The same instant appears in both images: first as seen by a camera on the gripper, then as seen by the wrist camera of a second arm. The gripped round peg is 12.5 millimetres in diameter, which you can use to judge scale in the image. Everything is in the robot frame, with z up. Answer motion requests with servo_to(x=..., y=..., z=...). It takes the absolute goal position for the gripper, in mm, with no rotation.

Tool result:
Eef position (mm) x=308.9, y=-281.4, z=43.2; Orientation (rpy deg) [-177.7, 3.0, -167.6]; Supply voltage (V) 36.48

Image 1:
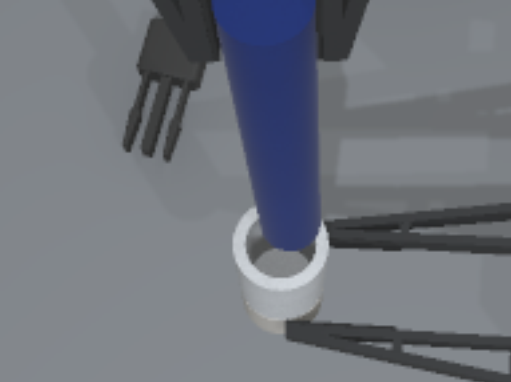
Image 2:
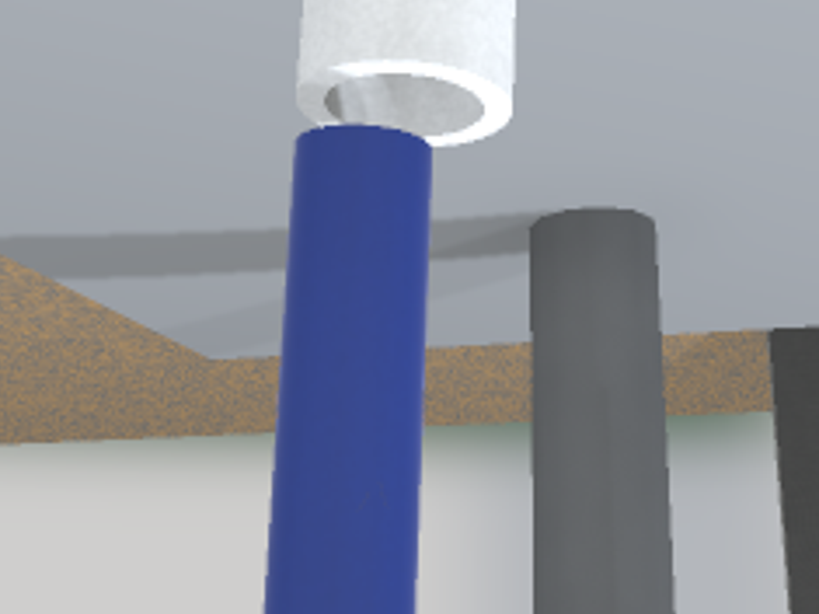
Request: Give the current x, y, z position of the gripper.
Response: x=308.9, y=-281.4, z=43.2

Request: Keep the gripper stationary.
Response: servo_to(x=308.9, y=-281.4, z=43.2)
